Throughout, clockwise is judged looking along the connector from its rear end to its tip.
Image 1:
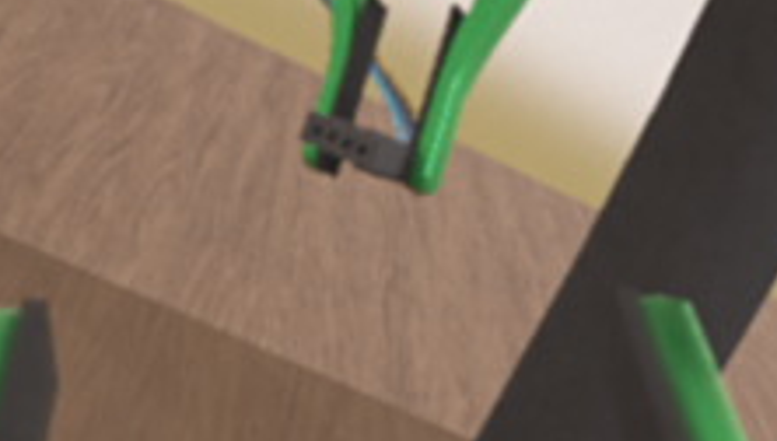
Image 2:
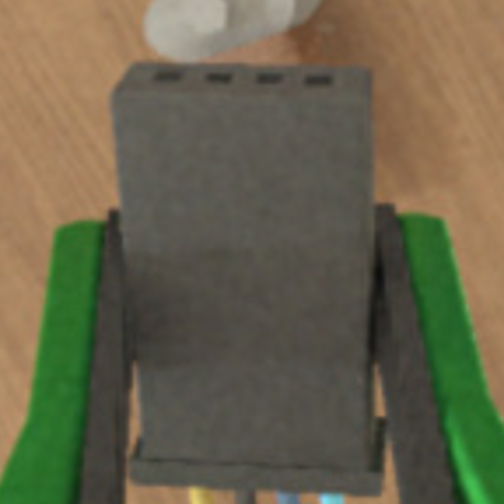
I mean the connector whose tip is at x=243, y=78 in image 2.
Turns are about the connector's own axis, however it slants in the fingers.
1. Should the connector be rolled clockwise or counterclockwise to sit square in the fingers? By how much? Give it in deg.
clockwise, 11 degrees
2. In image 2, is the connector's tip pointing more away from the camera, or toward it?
toward
